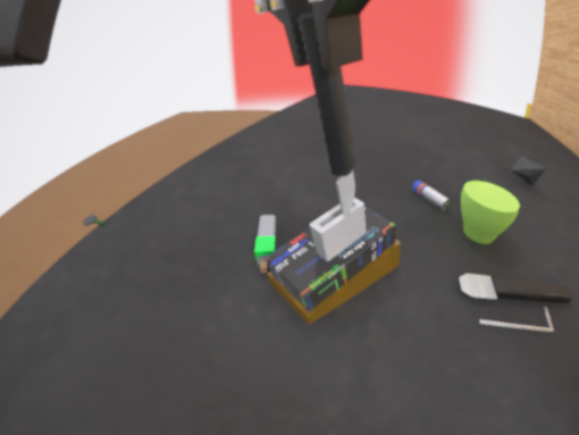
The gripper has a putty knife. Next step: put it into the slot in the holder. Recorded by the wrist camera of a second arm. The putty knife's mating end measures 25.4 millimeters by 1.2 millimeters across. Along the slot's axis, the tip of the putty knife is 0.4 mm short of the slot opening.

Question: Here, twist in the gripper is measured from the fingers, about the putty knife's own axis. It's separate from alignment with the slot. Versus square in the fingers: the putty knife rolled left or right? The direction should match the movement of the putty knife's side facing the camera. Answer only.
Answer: right

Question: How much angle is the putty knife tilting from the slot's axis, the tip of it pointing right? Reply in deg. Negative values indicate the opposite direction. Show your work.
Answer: Tip at [350, 209]
50 mm back along its center line: [338, 138]
If it were straight, that would be at [340, 137]
The difference has a component of 1.9 px left
At about 1.92 px/mm, that's 1.9 / 1.92 = 1.0 mm
Its tail end leans asin(1.0 / 50) = 1° that way, so its tip points right
=> 1

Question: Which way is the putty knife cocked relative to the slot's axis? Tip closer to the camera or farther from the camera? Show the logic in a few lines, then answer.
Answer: Tip at [350, 209]
50 mm back along its center line: [338, 138]
If it were straight, that would be at [340, 137]
The difference has a component of 1.4 px closer to the camera
At about 0.82 px/mm, that's 1.4 / 0.82 = 1.7 mm
Its tail end leans asin(1.7 / 50) = 2° that way, so its tip points farther from the camera
=> farther

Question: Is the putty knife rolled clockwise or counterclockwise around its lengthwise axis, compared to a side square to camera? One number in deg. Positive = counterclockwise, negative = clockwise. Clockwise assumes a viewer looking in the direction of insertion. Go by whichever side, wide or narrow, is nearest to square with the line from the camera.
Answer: -22

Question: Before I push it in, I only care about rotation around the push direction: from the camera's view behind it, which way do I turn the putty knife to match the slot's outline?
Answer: Clockwise

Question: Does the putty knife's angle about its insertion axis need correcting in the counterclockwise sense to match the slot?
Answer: No.
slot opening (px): [337, 213]
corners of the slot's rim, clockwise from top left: [317, 224], [351, 201], [356, 203], [322, 227]
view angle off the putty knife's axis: 48°
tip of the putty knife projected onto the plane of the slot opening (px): [350, 209]
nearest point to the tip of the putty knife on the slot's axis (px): [337, 213]
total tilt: 2°
